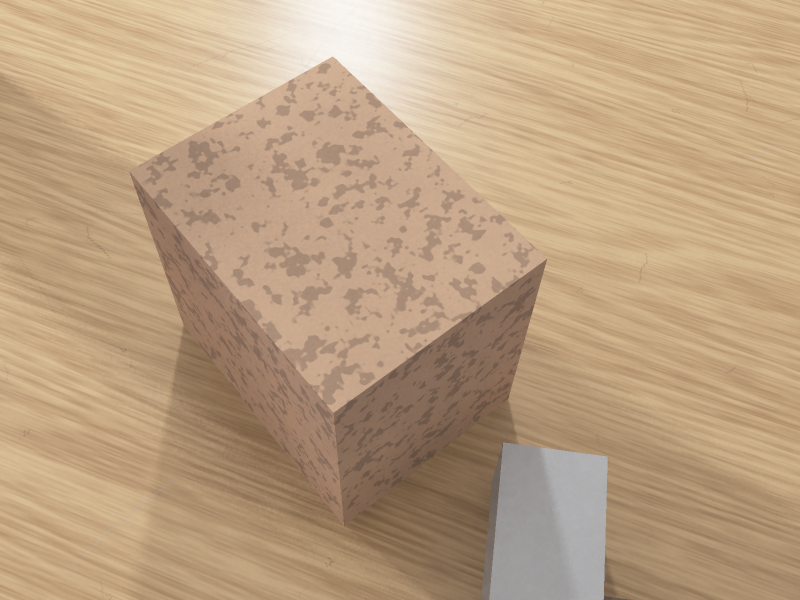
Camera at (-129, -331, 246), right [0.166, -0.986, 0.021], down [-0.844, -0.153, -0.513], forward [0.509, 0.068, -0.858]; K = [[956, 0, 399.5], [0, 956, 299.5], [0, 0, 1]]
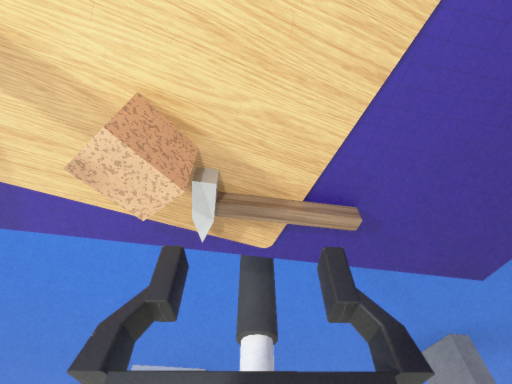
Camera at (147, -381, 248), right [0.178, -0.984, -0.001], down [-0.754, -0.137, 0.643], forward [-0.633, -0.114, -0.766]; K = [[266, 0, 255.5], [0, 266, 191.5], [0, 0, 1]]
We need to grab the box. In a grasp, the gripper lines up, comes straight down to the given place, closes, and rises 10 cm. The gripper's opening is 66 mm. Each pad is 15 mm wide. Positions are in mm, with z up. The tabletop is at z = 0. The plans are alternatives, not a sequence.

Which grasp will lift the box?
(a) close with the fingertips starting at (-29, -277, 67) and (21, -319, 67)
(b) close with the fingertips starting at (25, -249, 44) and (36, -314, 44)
(a)

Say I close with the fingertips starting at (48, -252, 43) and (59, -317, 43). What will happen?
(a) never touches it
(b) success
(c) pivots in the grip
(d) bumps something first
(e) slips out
a

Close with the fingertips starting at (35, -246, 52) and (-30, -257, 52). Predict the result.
It slips out as the fingers close.

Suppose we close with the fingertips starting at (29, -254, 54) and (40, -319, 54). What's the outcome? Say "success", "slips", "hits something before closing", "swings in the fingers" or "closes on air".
slips

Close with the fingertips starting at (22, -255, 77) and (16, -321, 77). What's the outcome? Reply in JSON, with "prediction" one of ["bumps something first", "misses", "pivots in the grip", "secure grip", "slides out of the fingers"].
{"prediction": "misses"}

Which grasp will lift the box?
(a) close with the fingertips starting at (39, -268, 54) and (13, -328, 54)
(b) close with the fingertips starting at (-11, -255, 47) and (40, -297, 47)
(b)
